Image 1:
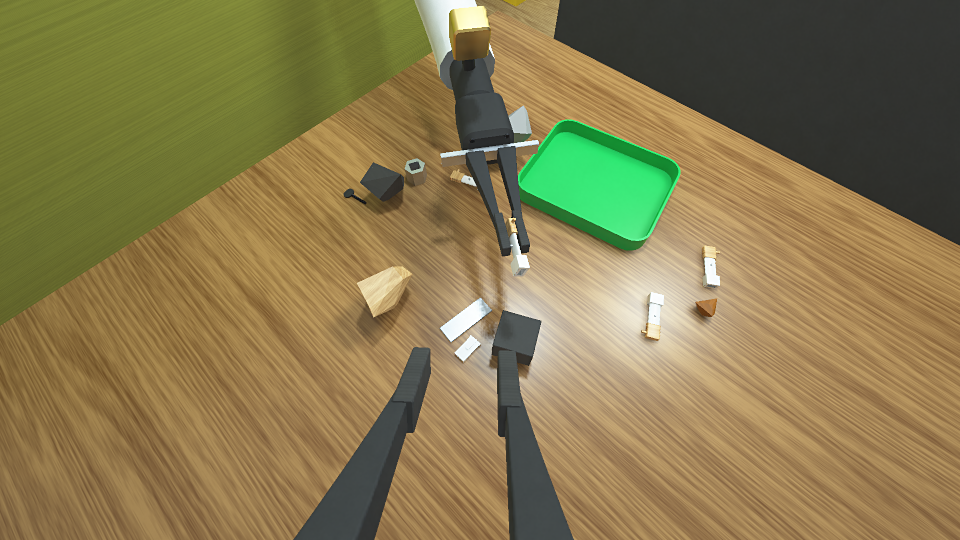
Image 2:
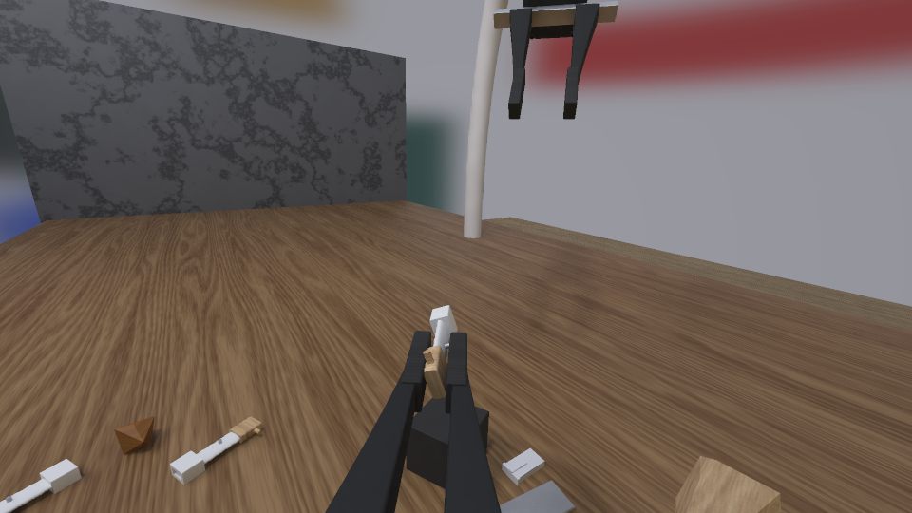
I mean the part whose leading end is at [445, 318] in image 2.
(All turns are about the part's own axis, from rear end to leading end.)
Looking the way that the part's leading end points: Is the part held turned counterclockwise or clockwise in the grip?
counterclockwise
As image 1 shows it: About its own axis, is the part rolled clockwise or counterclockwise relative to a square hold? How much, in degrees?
clockwise, 19°
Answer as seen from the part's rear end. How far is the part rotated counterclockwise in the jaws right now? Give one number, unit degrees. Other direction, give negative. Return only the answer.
+19
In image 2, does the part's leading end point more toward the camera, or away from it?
away
